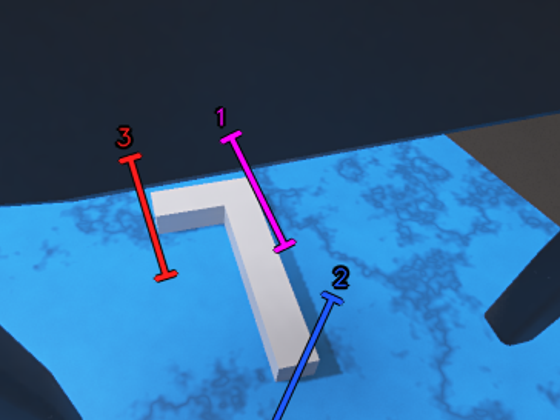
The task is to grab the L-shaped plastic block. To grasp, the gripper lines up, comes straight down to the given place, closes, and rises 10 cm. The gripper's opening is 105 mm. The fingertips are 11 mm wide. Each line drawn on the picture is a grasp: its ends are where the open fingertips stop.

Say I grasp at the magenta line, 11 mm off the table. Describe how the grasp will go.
A finger catches its edge, and pushes it aside.
